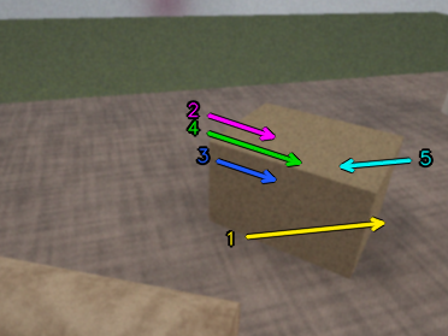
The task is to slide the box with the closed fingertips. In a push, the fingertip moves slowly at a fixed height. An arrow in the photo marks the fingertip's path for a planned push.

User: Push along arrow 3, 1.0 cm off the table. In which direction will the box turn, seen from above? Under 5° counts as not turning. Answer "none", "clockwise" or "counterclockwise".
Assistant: clockwise

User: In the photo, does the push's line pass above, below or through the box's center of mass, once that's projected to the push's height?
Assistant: Above it

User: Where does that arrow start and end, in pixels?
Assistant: From (218, 161) to (273, 179)
